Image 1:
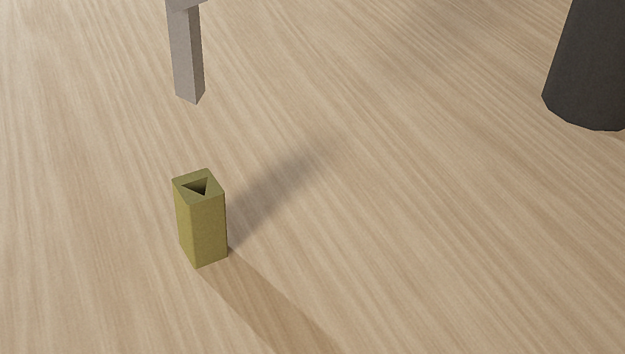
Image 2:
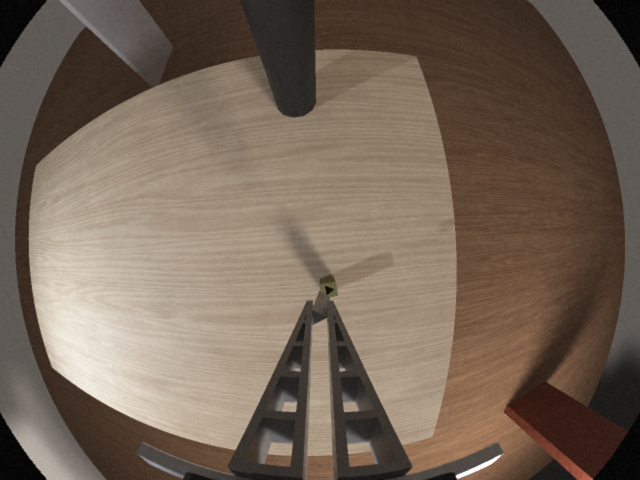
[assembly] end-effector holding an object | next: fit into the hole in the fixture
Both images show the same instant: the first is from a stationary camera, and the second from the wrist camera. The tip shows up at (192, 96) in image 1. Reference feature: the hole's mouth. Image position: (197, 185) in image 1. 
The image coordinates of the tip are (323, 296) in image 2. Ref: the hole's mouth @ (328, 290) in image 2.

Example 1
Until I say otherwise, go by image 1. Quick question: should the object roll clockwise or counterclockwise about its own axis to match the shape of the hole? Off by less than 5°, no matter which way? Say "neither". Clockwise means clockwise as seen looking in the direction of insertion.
Counterclockwise

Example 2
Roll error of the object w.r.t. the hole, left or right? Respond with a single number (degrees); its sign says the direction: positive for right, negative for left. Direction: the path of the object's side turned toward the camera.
-10

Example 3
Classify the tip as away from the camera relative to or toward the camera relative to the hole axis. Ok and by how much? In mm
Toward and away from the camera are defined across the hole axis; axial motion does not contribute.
Away, 6.6 mm

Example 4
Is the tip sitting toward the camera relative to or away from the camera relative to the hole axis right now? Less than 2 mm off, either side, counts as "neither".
Away

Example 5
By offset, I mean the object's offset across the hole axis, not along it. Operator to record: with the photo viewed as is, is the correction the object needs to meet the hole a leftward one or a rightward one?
Leftward

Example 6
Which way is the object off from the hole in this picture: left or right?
right
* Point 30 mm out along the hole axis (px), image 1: (191, 121)
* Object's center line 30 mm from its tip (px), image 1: (184, 14)
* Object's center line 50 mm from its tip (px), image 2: (318, 313)
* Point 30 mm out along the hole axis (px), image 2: (330, 297)
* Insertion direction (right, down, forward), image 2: [0.00, 0.01, 1.00]
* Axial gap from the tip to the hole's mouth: 35.7 mm
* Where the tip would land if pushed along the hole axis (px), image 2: (322, 288)
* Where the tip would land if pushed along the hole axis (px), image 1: (199, 174)
